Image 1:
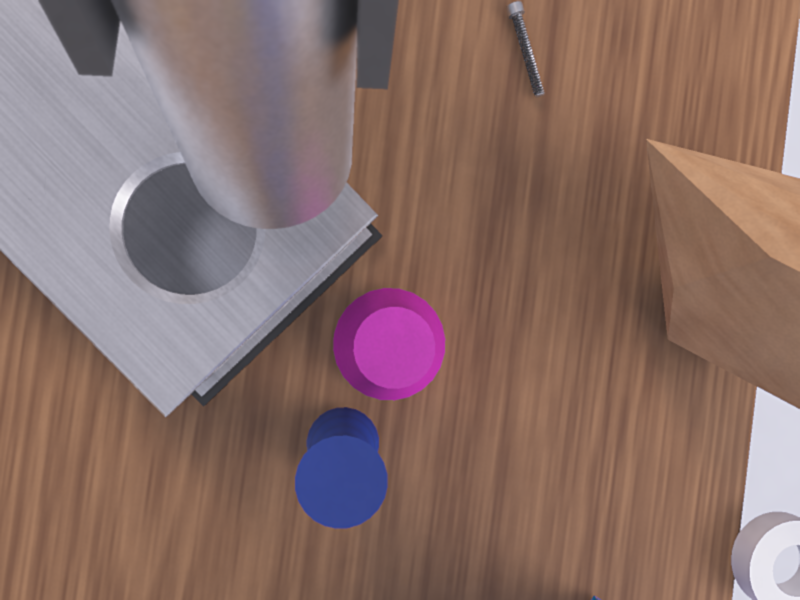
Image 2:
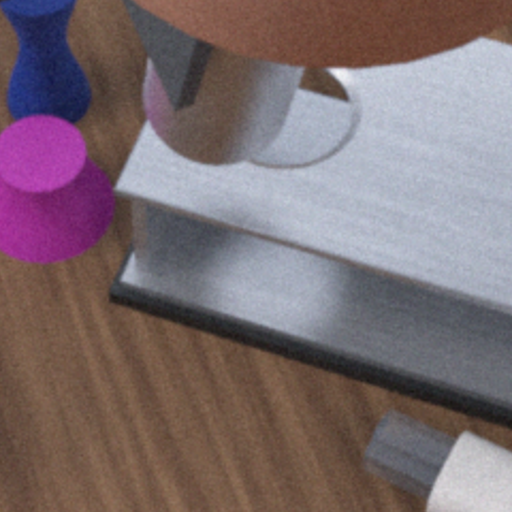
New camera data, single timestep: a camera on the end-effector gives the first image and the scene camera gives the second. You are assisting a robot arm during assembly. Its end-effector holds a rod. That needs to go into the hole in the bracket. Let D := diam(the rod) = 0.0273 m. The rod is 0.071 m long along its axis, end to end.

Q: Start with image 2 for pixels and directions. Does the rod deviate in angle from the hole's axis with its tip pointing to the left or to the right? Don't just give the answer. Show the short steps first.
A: Tip at (216, 97)
20 mm back along its center line: (227, 54)
If it were straight, that would be at (215, 31)
The difference has a component of 12.1 px to the right
At about 5.62 px/mm, that's 12.1 / 5.62 = 2.2 mm
Its back end leans asin(2.2 / 20) = 6° that way, so its tip points to the left
So: left
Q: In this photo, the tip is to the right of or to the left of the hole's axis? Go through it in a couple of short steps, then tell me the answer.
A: Tip at (216, 97), hole at (283, 105)
Gap along the axis ≈ 25.9 mm
Pushed straight in, it lands at (216, 176)
Its miss has a component of 65.6 px to the left
Scale that way ≈ 5.05 px/mm
Offset = 65.6 / 5.05 = 13.0 mm
So: left
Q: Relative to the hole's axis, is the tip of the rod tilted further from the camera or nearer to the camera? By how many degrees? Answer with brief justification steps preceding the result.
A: If it were straight, the rod would be seen about 37° from end-on
It's seen about 23° from end-on
Its back end leans 37 - 23 = 14° nearer to the camera, so its tip points further from the camera
So: further, 14°
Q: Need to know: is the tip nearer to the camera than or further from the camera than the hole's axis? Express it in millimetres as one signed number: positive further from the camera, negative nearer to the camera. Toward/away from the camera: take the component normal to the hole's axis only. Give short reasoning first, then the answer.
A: Image 2: tip at (216, 97), hole at (283, 105)
Image 1: tip at (271, 154), hole at (188, 227)
Let g be the gap along the axis, d the offset away from image 2's camera, and s the offset to the right in image 2
s ≈ -13.0 mm
In image 2 it looks 0.9 mm out along the axis: 0.59 g + 0.8 d + 0.02 s = 0.9
In image 1 it looks -17.6 mm across the axis (down is positive): 1.0 d = -17.6
Solving: g = 25.8 mm, d = -17.6 mm
So: -17.6
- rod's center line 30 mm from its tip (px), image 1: (249, 40)
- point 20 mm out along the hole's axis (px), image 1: (161, 213)
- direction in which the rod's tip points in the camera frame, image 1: [-0.09, 0.28, 0.96]
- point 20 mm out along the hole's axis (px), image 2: (285, 44)
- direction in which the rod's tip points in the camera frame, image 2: [-0.03, 0.36, 0.93]
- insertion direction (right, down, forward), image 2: [0.07, 0.58, 0.81]
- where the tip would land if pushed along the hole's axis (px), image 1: (285, 183)
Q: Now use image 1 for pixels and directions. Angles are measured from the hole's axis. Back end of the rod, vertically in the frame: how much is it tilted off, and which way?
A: 15°, up
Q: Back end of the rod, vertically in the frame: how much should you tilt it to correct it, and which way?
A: 15°, down
